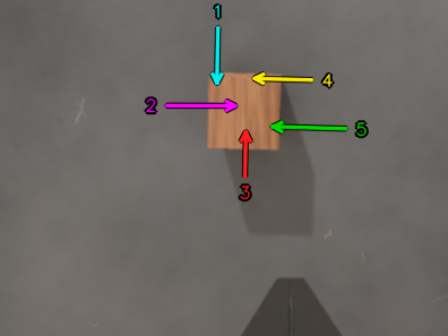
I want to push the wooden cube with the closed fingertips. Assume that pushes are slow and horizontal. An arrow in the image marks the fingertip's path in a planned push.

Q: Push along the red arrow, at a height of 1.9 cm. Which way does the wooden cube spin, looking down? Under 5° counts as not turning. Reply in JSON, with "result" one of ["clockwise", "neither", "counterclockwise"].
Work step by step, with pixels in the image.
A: The push goes from (244, 176) to (245, 132).
In the image, it goes mostly up.
The center of mass is at (247, 108).
The push's line passes through the center of mass.
Pushing up, through the center of mass, slides it with almost no turn.
Answer: {"result": "neither"}
